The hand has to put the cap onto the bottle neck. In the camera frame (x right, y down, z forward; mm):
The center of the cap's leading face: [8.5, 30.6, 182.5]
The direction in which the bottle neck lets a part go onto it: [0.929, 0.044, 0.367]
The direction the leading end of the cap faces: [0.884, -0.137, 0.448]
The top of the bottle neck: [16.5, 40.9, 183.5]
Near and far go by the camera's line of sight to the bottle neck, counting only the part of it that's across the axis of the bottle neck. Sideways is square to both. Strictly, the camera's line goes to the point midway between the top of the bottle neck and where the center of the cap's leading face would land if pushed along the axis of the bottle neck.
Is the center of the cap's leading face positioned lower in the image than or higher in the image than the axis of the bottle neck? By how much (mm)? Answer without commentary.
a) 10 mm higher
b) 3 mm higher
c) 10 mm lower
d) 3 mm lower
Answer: a
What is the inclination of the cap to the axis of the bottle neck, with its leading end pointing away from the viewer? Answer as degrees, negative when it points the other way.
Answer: 3
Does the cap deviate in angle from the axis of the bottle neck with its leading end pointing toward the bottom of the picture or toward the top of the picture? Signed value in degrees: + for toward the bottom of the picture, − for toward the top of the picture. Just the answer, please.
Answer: -11
